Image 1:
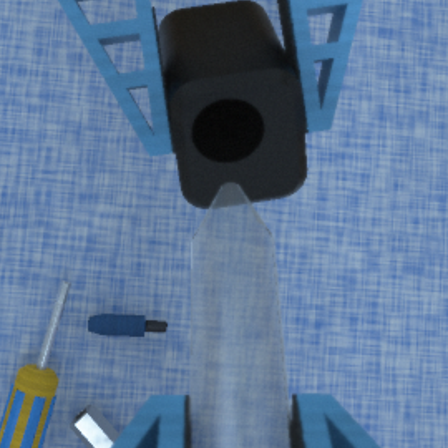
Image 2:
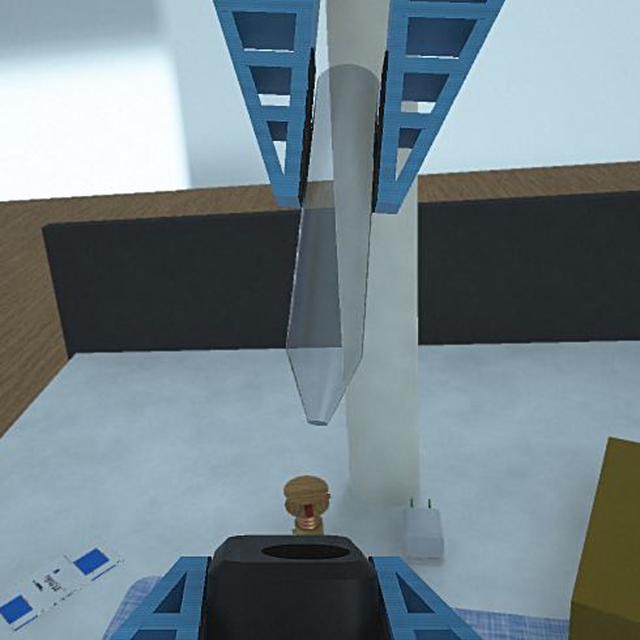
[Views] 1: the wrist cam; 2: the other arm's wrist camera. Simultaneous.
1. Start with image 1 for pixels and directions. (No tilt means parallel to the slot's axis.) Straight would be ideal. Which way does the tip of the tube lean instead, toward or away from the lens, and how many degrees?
Toward the lens, 12°
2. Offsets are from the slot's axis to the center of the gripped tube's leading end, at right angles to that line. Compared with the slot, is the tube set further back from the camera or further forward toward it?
Further forward
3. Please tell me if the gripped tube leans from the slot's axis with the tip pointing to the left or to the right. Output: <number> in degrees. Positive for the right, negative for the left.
9
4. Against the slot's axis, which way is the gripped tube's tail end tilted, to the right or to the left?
Left
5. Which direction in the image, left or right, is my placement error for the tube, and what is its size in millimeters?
Left, 2.4 mm
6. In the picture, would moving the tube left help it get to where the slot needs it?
No
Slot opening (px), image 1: (228, 131)
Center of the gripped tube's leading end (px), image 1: (230, 189)
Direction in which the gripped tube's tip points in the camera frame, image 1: [0.00, -0.61, 0.79]
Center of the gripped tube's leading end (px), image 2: (317, 423)
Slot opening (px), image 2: (305, 551)
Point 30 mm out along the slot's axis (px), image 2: (303, 375)
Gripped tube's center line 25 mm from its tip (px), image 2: (329, 296)
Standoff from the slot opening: 21.6 mm
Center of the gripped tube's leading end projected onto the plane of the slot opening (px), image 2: (320, 551)
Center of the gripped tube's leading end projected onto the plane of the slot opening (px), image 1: (216, 131)
